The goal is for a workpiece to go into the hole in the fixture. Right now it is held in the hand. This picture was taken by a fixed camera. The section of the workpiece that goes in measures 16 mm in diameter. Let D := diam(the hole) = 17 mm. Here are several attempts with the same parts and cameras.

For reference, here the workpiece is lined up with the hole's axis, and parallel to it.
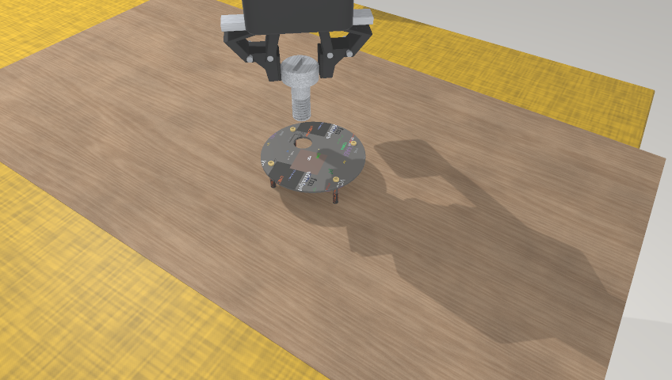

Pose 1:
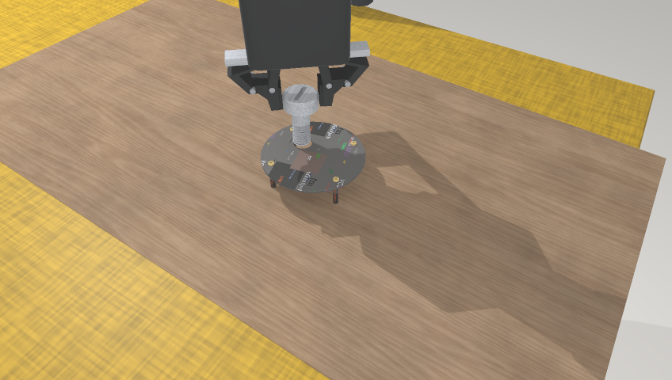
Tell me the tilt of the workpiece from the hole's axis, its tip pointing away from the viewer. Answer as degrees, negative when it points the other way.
0
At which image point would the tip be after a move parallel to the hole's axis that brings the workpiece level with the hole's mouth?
(301, 143)

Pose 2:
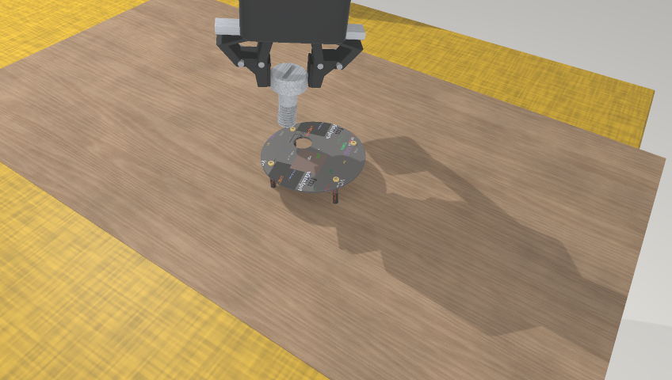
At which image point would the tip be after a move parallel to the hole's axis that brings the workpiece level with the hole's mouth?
(288, 142)

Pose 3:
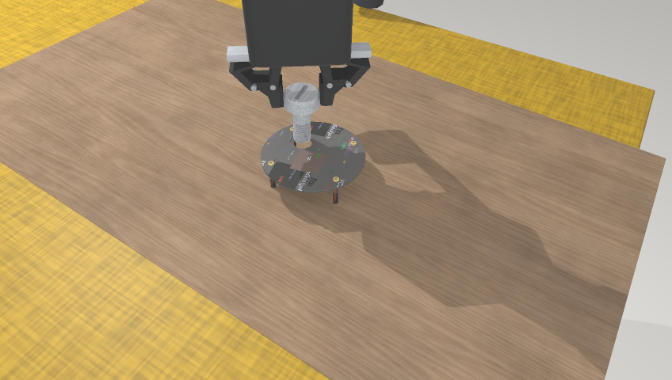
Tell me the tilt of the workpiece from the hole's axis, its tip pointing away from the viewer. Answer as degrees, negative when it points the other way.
3
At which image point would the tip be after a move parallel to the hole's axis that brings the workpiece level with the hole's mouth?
(302, 140)

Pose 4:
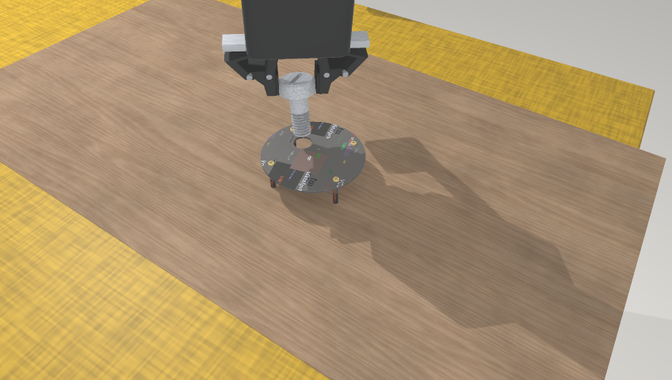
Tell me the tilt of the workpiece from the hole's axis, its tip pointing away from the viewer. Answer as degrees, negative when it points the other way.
-11
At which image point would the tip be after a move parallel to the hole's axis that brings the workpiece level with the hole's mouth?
(302, 144)

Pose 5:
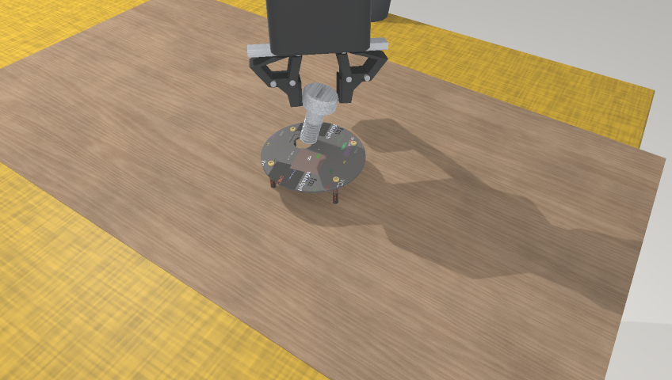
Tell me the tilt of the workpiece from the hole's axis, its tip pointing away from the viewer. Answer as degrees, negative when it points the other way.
-1
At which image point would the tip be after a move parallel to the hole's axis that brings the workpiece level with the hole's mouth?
(308, 142)

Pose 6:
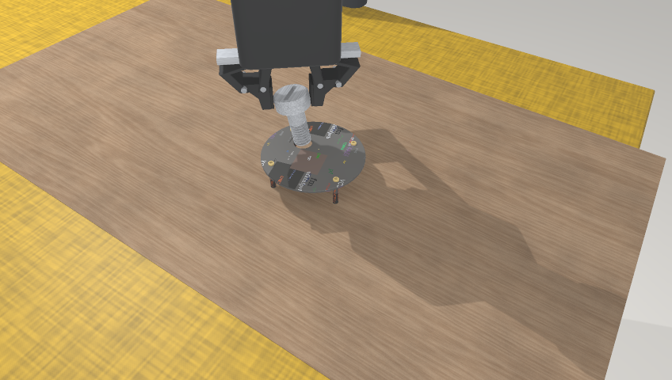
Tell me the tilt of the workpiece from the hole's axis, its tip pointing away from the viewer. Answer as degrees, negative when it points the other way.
-3
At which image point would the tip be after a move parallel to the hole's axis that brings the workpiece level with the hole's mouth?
(302, 142)

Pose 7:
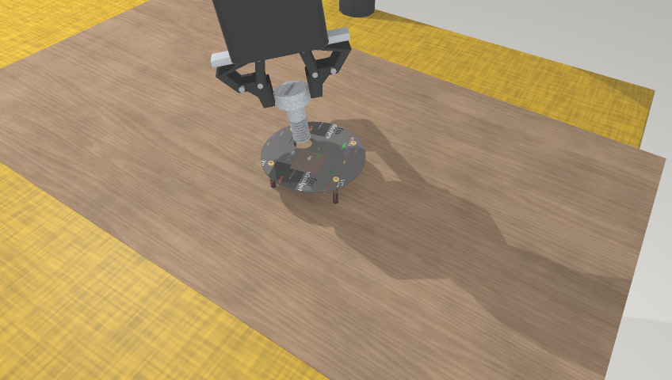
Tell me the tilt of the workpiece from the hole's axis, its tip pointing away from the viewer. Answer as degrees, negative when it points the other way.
-6
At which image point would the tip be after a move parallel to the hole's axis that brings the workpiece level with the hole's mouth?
(302, 140)
